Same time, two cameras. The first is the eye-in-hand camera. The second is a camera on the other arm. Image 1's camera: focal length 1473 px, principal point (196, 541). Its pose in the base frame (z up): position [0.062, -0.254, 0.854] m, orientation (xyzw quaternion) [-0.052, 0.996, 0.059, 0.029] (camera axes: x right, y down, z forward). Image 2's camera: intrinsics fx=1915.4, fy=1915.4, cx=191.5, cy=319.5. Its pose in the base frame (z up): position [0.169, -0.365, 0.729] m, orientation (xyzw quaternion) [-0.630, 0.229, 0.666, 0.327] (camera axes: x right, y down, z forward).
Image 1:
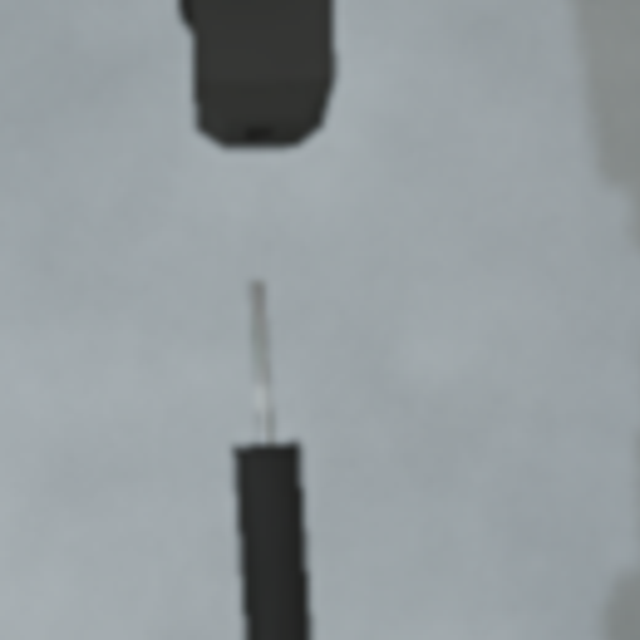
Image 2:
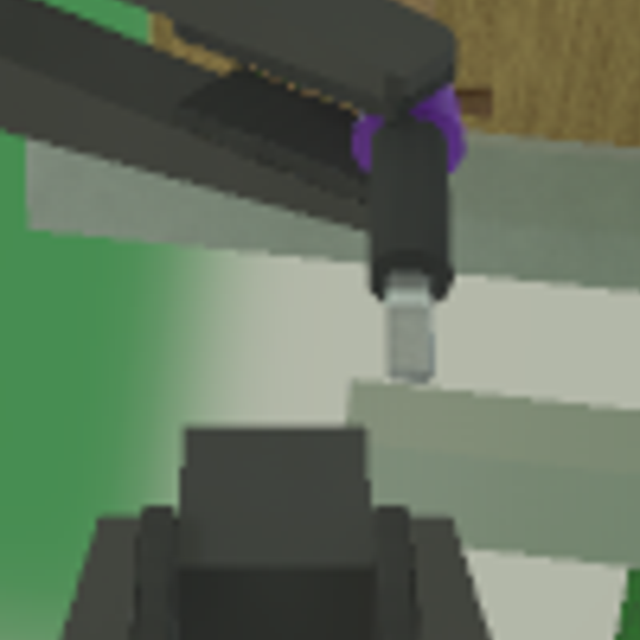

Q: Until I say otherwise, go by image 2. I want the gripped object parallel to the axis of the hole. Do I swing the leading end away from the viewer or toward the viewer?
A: Away
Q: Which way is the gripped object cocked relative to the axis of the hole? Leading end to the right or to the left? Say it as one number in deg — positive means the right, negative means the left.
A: -3
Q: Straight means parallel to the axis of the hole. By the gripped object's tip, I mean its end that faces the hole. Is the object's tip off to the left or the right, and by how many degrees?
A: The left, 3°
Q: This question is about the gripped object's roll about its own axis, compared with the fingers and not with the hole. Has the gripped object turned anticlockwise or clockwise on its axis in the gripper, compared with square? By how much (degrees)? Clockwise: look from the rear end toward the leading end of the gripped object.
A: Unclear from this view: somewhere between 10° clockwise and 20° anticlockwise. A closer look or another angle would help.
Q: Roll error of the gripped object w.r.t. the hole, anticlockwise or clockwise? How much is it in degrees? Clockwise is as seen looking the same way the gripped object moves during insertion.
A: Can't tell exactly from this view: probably between 9° clockwise and 20° anticlockwise. I'd look again from closer, or from another side.
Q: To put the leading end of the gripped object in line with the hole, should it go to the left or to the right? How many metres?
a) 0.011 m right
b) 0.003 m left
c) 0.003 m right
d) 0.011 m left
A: d
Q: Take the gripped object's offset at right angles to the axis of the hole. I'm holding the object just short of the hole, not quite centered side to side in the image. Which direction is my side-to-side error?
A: Rightward.
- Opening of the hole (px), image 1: (258, 134)
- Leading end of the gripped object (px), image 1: (256, 282)
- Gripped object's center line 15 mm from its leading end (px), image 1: (267, 459)
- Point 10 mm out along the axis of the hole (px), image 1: (260, 263)
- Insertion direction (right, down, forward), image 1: [-0.02, -1.00, 0.00]
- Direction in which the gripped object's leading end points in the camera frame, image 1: [-0.06, -1.00, -0.06]
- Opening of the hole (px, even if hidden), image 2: (271, 458)
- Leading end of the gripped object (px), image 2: (410, 375)
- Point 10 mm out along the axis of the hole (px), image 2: (271, 373)
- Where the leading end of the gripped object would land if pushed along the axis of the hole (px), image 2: (418, 458)
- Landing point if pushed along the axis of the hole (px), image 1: (255, 169)
